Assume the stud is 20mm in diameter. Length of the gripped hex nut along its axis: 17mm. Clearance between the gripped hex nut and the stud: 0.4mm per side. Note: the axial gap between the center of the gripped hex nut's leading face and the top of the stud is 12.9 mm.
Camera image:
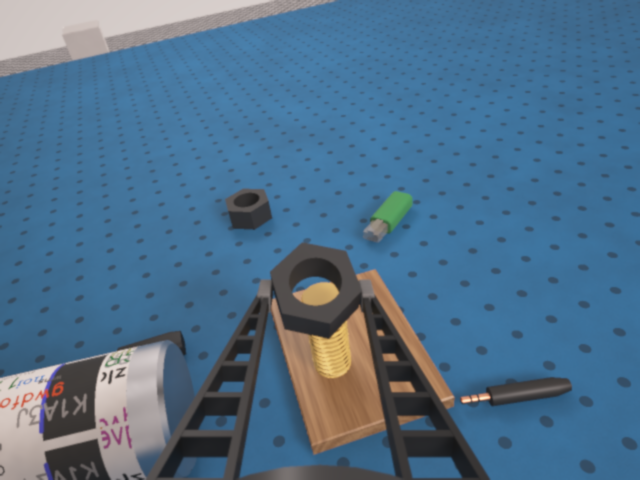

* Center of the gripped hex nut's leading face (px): (315, 298)
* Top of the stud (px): (322, 295)
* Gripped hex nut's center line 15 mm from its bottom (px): (315, 283)
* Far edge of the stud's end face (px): (319, 282)
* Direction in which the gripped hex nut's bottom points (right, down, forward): [0.00, 0.54, 0.84]
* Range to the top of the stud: 22.3 cm
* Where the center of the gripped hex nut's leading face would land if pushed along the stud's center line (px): (318, 320)

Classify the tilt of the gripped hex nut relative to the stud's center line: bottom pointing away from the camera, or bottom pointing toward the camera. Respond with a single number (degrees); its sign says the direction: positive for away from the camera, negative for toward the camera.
22

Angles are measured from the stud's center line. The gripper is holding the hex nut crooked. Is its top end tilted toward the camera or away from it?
toward

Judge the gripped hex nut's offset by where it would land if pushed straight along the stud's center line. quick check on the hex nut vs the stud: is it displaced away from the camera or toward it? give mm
toward the camera, 14.5 mm
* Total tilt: 22°
